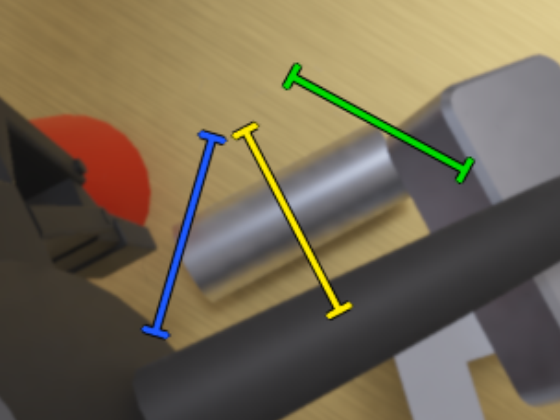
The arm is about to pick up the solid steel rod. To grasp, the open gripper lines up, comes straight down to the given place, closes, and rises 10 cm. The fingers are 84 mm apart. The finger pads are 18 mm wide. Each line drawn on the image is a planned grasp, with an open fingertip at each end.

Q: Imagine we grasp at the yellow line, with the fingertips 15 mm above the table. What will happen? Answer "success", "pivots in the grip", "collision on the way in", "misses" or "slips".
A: success
